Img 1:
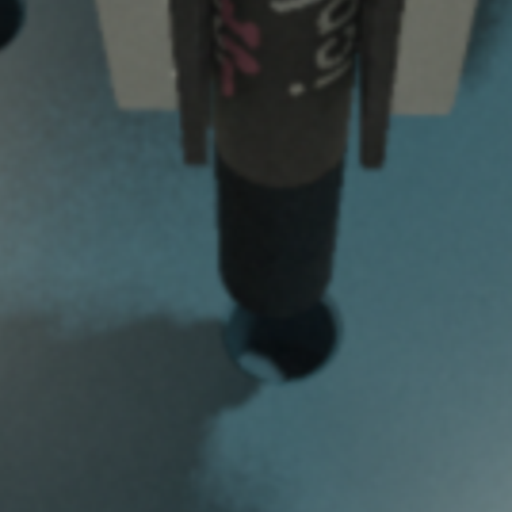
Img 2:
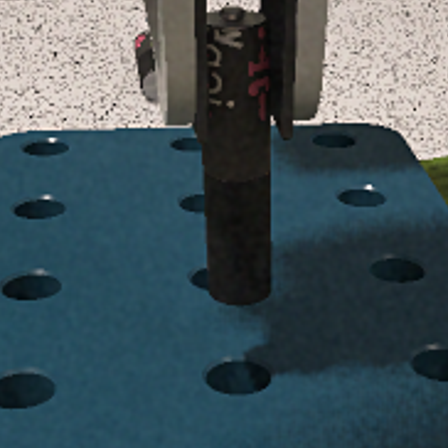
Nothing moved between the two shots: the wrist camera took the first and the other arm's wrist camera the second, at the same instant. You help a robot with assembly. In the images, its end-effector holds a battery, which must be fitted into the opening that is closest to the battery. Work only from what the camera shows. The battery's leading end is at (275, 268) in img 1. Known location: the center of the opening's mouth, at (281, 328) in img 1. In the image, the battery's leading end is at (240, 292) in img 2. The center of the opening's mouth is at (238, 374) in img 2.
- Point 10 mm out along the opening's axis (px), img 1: (282, 279)
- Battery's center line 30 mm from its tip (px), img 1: (283, 57)
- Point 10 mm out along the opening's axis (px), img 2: (238, 324)
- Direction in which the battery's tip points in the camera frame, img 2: [-0.02, 0.82, 0.57]
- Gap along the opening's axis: 15.1 mm
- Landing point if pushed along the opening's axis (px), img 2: (240, 368)
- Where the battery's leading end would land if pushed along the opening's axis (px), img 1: (275, 343)

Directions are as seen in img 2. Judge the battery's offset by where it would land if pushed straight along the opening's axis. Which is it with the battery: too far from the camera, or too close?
Too far from the camera, 1.8 mm.

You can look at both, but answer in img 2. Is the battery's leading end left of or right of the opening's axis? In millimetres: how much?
Right, 0.3 mm

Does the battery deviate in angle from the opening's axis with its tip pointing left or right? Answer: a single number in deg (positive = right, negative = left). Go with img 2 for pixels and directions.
1.1
